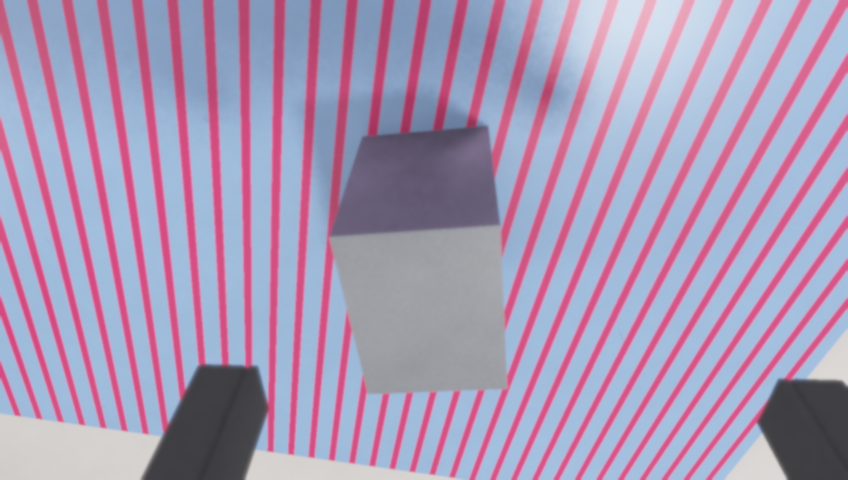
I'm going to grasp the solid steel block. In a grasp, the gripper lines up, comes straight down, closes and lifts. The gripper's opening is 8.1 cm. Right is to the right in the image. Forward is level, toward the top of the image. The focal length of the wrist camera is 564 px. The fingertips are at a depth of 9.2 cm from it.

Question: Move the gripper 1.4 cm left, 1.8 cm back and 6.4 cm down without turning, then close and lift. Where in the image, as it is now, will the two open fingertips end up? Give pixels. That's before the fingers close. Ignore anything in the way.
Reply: (288, 251) and (583, 256)

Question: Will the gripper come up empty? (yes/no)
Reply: no
